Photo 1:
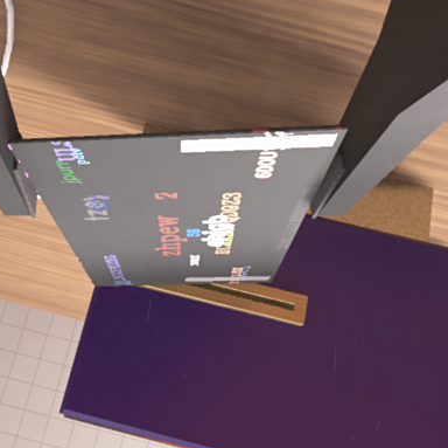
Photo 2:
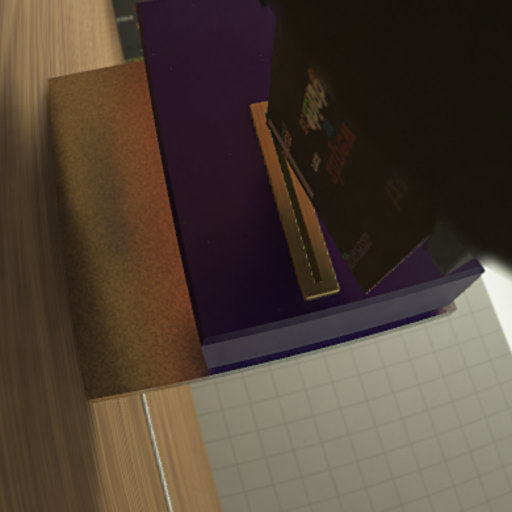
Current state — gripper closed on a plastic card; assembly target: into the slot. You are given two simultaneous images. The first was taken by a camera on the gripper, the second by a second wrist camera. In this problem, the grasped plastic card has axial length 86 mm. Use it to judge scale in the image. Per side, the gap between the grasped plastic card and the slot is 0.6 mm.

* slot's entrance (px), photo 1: (209, 286)
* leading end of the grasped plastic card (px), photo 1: (181, 283)
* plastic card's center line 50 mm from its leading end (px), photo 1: (177, 220)
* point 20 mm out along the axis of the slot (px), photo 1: (219, 271)
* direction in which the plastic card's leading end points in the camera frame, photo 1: [0.09, 0.36, 0.93]
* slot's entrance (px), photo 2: (291, 191)
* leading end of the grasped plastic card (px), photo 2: (314, 206)
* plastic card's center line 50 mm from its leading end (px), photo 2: (343, 126)
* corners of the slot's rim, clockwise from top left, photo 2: (264, 112), (271, 111), (321, 279), (314, 280)
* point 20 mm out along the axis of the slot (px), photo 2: (297, 157)
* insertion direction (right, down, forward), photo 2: [-0.11, 0.50, 0.86]
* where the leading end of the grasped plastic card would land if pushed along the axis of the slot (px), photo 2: (311, 218)
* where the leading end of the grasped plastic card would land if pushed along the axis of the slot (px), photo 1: (179, 288)
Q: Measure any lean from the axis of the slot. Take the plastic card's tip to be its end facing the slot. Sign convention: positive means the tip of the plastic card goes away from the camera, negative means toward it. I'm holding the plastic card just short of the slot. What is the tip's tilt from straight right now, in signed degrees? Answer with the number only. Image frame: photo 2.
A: 7
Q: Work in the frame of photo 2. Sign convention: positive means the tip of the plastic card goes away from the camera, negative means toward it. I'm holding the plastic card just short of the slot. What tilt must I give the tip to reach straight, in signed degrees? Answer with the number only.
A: -7
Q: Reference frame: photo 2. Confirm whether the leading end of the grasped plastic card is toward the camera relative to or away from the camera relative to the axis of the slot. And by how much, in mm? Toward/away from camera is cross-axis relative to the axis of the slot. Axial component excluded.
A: toward, 7.0 mm
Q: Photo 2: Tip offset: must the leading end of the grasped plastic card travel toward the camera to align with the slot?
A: no
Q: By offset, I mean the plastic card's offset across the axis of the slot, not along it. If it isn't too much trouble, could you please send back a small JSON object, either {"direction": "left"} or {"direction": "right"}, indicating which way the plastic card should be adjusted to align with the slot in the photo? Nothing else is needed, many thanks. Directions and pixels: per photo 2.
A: {"direction": "left"}
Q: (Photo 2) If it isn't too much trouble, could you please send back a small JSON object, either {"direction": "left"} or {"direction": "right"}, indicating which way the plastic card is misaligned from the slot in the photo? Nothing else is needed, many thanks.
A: {"direction": "right"}
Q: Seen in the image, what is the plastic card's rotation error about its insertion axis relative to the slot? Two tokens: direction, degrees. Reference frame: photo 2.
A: anticlockwise 14
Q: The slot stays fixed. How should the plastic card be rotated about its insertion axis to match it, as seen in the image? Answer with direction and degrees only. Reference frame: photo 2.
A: clockwise 14 degrees
